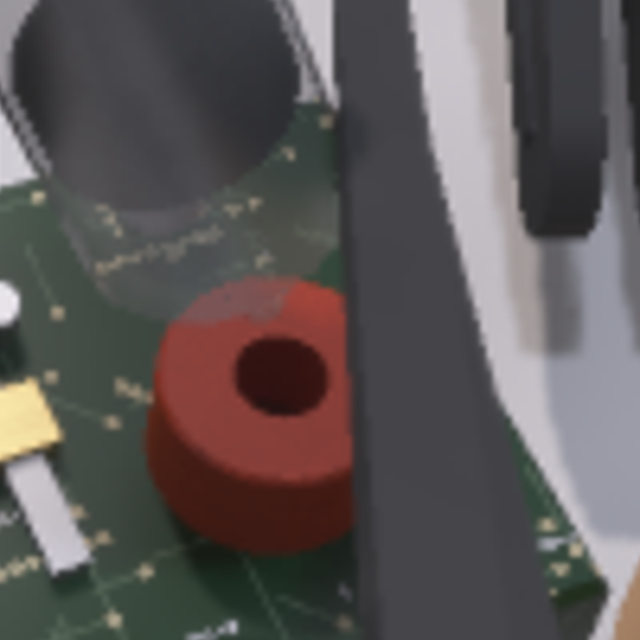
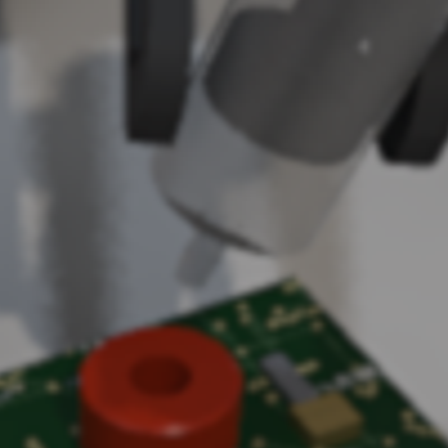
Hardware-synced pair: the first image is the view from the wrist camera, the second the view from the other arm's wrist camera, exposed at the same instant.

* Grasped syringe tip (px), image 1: (260, 303)
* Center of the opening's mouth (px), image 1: (281, 376)
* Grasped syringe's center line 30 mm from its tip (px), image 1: (134, 25)
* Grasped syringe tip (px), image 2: (189, 278)
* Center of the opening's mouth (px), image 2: (160, 375)
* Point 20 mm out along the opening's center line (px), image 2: (165, 231)
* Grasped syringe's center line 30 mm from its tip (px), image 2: (316, 45)
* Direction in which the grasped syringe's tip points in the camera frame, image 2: [-0.33, 0.64, 0.69]
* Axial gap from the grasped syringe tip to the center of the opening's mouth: 11.9 mm
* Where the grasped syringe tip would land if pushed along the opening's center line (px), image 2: (185, 362)
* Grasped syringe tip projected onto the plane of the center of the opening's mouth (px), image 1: (241, 399)
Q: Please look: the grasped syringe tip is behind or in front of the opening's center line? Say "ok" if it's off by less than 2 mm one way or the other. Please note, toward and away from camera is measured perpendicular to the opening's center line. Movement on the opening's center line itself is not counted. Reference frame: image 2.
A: Behind
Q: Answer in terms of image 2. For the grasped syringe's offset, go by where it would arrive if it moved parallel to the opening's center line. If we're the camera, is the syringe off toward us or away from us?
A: away from us
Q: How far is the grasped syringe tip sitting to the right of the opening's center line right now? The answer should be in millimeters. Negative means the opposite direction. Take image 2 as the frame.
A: +2.7
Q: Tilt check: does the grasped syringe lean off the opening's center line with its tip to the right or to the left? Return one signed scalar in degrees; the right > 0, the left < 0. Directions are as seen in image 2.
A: -22
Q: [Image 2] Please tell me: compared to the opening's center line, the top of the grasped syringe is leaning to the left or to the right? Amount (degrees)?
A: Right, 22°
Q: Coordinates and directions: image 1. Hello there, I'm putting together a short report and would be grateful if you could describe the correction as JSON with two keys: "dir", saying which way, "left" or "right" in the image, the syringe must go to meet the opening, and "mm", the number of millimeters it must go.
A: {"dir": "right", "mm": 2.5}
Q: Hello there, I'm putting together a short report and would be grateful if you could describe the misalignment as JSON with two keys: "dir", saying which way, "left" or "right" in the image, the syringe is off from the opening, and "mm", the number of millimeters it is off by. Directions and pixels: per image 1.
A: {"dir": "left", "mm": 2.5}
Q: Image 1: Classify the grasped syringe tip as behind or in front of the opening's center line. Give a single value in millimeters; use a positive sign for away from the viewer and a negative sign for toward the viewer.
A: -2.7
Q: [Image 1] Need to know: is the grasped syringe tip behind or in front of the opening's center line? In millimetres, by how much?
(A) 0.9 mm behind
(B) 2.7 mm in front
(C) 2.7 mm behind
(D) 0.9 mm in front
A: B
